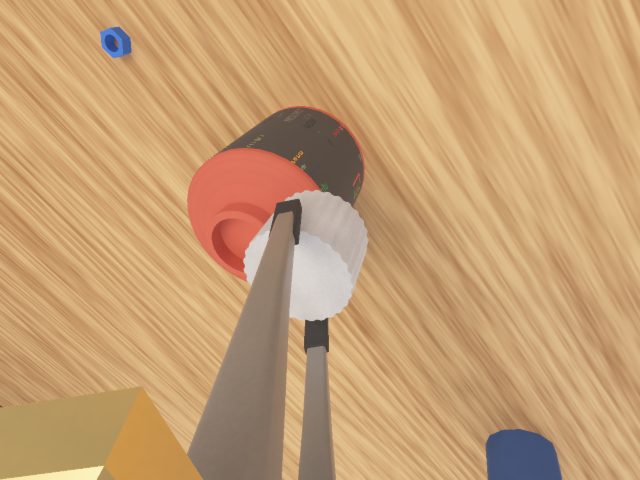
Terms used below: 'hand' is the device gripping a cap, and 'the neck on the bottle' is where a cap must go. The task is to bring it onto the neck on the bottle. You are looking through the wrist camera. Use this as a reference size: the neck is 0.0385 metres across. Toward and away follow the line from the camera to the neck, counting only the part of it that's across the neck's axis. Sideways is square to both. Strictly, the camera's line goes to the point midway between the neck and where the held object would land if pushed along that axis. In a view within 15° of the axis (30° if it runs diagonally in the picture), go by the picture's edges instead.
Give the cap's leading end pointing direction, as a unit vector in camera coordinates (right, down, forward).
[0.28, -0.53, 0.80]
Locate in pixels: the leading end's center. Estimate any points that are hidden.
[319, 234]
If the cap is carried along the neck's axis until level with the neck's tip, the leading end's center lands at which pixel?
[319, 234]
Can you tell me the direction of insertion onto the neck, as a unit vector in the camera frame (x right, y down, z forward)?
[0.28, -0.53, 0.80]
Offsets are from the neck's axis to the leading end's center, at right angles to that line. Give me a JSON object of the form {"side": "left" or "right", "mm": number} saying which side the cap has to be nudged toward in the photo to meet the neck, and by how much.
{"side": "left", "mm": 26.6}
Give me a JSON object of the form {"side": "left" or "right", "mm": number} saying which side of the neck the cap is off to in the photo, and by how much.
{"side": "right", "mm": 26.6}
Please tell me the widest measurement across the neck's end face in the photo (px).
77 px
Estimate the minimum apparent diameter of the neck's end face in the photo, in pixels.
55 px
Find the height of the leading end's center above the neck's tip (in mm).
0.2 mm
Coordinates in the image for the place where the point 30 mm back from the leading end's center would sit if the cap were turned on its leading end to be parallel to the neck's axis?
[297, 275]
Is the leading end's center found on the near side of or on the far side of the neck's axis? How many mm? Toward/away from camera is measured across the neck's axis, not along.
near side, 32.6 mm
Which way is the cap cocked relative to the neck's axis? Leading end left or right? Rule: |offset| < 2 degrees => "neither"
neither
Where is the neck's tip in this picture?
[241, 246]
